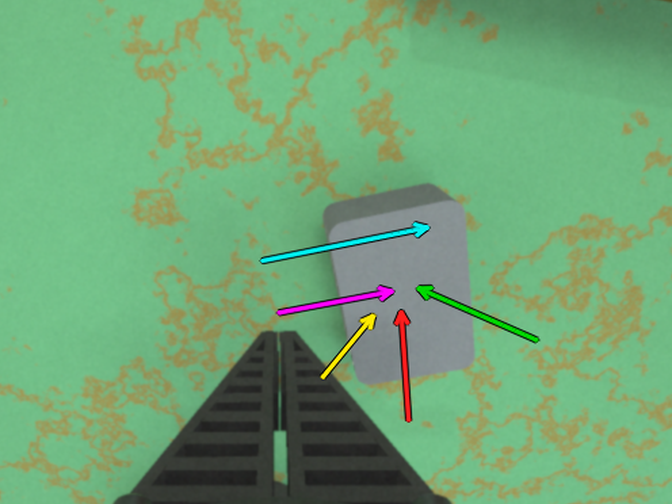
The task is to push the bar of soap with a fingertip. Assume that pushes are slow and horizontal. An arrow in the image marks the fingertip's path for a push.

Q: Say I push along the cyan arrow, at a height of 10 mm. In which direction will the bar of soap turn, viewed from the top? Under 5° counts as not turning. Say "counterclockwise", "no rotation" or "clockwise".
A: clockwise
